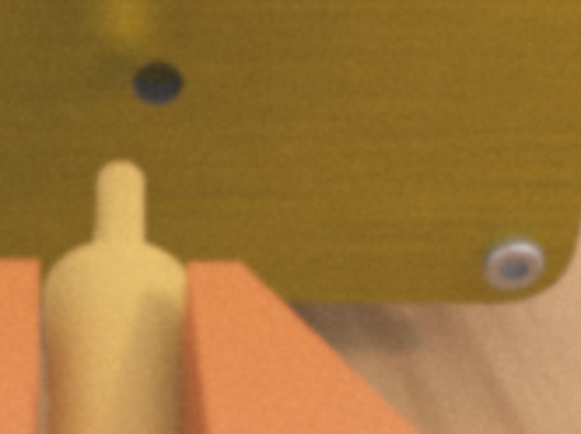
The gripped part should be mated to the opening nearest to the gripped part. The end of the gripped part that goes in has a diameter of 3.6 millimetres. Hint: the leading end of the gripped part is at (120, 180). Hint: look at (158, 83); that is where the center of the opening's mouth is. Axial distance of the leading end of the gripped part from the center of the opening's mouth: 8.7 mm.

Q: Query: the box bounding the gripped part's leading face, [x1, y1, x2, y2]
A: [97, 161, 142, 198]

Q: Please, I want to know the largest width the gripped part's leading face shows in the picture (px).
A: 46

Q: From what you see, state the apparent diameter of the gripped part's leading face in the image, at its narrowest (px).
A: 37

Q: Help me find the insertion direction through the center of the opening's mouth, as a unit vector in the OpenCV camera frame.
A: [0.05, -0.70, 0.71]

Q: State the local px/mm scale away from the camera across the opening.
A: 10.7

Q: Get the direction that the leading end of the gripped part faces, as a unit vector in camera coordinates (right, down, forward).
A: [0.05, -0.70, 0.71]

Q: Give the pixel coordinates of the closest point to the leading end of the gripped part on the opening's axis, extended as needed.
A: (158, 145)

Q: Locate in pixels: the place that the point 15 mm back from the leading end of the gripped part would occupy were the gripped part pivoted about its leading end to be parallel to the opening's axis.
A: (117, 303)

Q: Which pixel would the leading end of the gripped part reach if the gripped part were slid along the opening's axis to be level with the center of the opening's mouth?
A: (121, 117)

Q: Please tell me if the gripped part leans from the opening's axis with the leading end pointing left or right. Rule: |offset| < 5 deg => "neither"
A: neither

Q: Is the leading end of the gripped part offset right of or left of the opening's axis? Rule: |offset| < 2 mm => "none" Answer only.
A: left

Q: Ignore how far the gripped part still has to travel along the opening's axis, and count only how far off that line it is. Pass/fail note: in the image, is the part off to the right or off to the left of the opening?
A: Off to the left

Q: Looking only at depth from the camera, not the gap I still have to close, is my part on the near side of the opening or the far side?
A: It's on the far side.

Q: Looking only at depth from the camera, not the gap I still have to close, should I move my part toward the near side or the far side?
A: Toward the near side.
